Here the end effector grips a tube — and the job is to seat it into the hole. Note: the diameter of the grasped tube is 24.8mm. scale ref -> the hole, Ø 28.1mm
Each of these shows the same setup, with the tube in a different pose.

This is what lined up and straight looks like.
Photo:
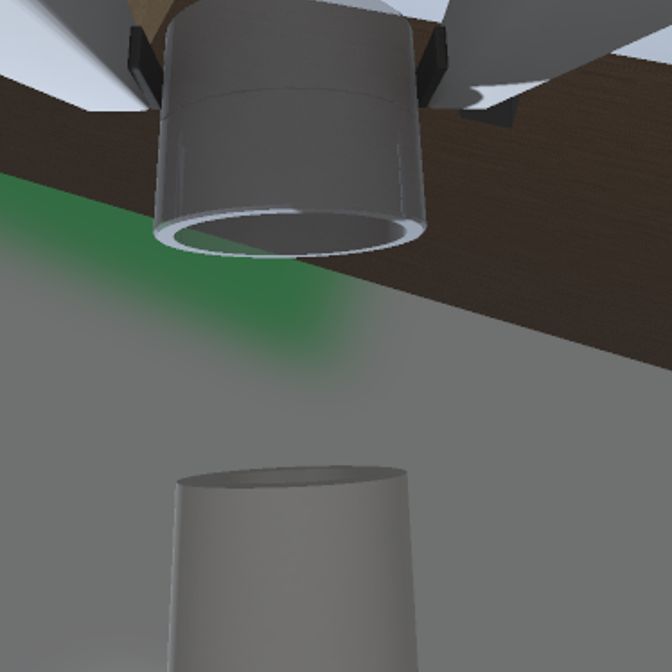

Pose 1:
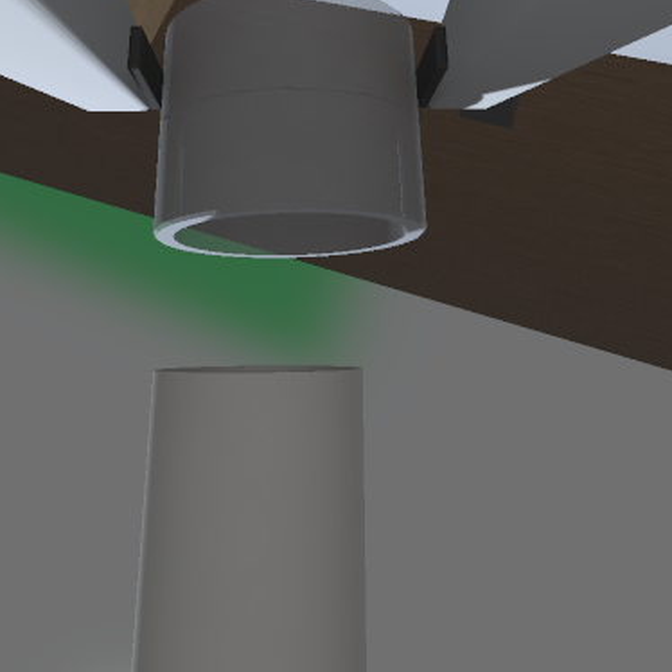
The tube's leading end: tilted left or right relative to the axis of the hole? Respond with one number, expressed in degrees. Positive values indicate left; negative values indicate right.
-1.3
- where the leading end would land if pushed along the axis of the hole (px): [260, 245]

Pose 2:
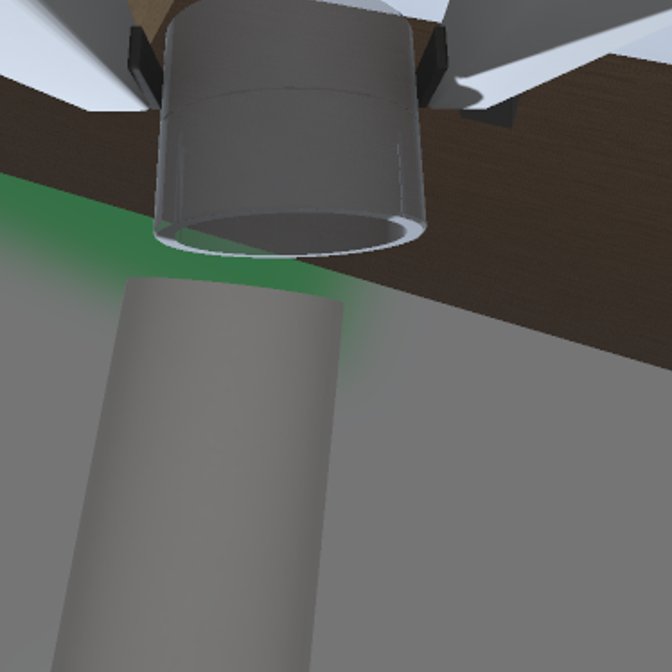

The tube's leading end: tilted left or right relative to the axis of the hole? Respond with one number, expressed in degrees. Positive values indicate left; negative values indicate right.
-7.4
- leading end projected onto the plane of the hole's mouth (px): [237, 234]

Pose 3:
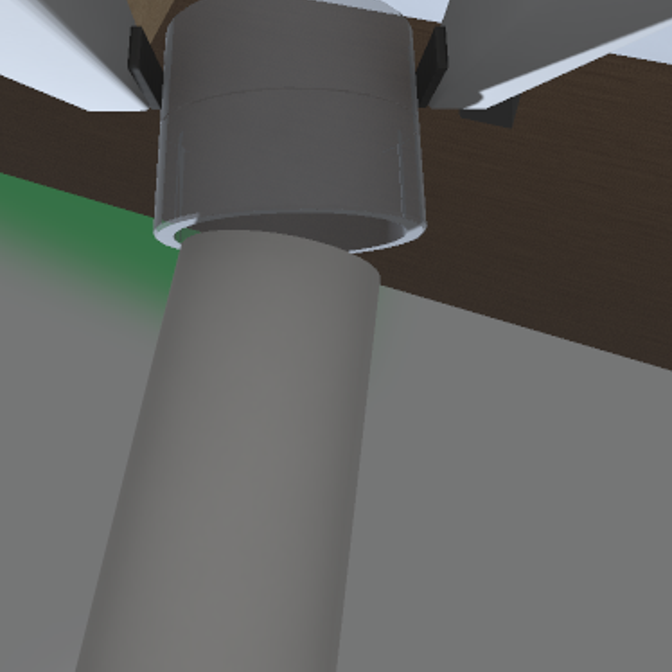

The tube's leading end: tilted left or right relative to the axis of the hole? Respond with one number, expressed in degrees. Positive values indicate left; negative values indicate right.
-10.1
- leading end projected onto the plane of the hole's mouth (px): [280, 241]

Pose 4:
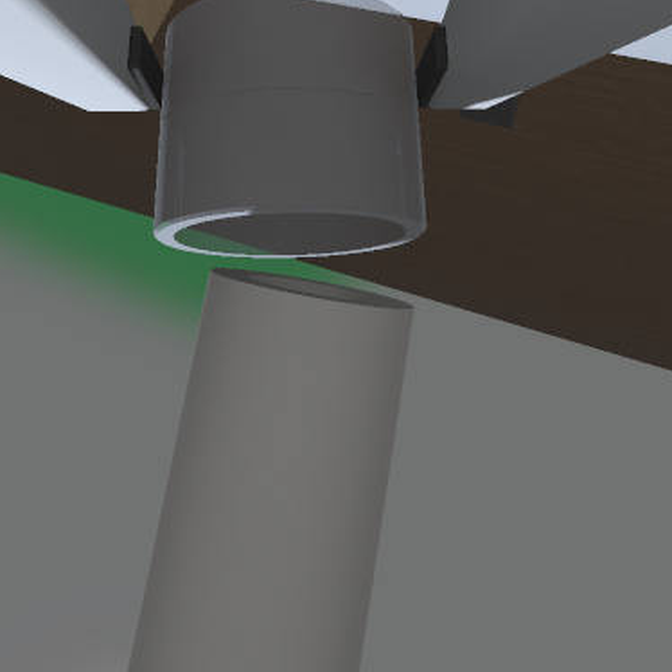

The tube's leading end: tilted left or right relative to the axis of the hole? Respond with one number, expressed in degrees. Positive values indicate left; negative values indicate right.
-11.5
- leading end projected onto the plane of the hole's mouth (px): [311, 238]

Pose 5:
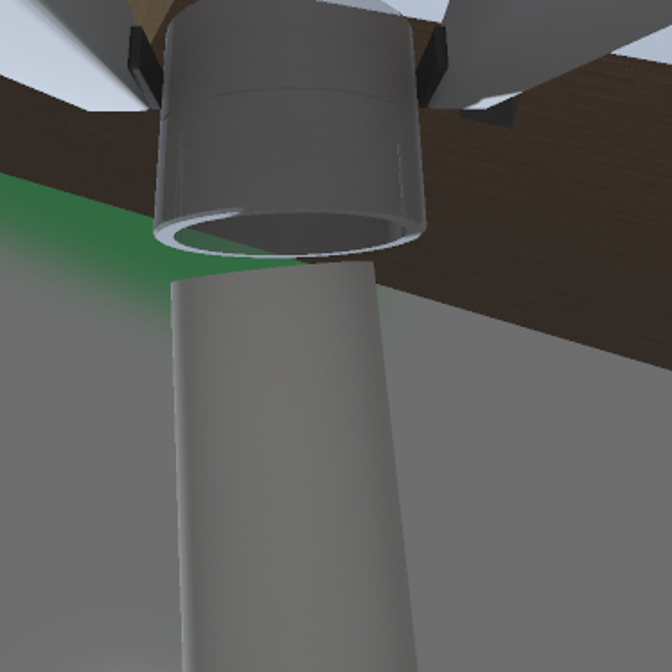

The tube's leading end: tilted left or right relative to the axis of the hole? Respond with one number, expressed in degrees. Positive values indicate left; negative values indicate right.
4.4
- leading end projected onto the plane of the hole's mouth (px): [273, 242]

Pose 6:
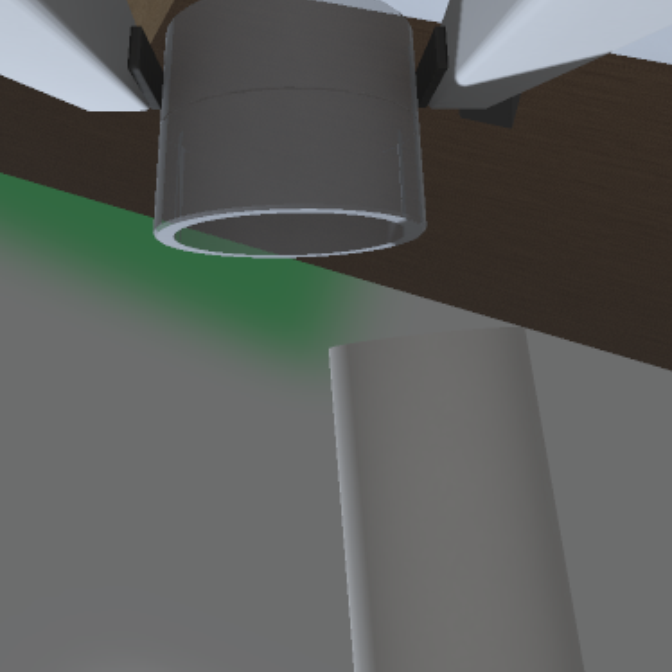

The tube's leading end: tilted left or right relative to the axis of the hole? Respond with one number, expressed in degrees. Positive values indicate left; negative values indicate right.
3.5
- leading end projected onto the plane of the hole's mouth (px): [419, 245]
